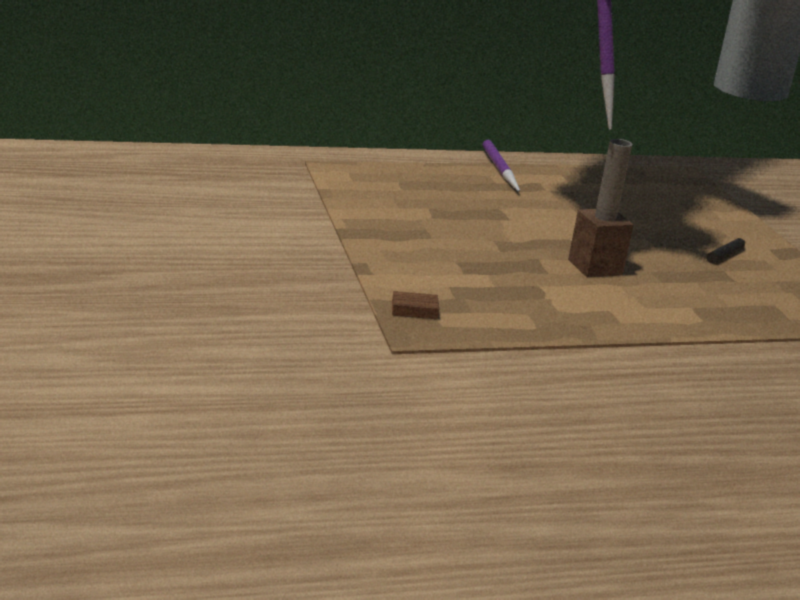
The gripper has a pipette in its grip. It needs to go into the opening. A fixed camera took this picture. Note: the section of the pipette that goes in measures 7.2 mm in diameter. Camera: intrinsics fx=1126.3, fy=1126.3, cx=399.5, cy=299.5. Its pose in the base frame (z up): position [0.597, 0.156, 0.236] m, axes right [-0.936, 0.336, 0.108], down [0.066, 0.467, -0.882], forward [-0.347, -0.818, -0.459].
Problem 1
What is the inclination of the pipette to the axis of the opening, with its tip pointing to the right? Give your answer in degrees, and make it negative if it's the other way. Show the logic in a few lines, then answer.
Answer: Tip at [610, 129]
50 mm back along its center line: [605, 36]
If it were straight, that would be at [628, 39]
The difference has a component of 23.2 px to the left
At about 1.88 px/mm, that's 23.2 / 1.88 = 12.3 mm
Its top leans asin(12.3 / 50) = 14° that way, so its tip points to the right
=> +14

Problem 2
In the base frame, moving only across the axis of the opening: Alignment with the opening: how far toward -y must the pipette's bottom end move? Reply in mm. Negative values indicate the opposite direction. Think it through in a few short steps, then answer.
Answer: Move to the right ≈ 7.3 mm, along [-0.84, 0.55, 0.00]
Move further from the camera ≈ 7.5 mm, along [-0.55, -0.84, 0.00]
y: 7.3 × 0.55 + 7.5 × -0.84 = -2.3 mm
=> +2.3

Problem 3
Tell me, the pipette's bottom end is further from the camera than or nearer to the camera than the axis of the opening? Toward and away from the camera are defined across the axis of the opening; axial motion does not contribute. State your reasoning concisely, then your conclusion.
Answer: Tip at [610, 129], opening at [621, 142]
Gap along the axis ≈ 8.9 mm
Pushed straight in, it lands at [607, 144]
Its miss has a component of 4.2 px nearer to the camera
Scale that way ≈ 0.56 px/mm
Offset = 4.2 / 0.56 = 7.5 mm
=> nearer

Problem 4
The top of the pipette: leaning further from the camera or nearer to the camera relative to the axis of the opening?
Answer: further

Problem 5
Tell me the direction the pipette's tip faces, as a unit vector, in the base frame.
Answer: [-0.06, 0.37, -0.93]

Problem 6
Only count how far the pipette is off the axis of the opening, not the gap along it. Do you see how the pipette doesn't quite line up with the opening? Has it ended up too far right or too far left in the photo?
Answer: It's ended up too far left.

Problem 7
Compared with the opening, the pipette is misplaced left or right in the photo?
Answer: Left

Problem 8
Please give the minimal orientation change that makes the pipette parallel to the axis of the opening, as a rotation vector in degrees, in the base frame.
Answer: [-21, -3, 0]
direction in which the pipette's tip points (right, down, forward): [0.07, 0.99, 0.15]
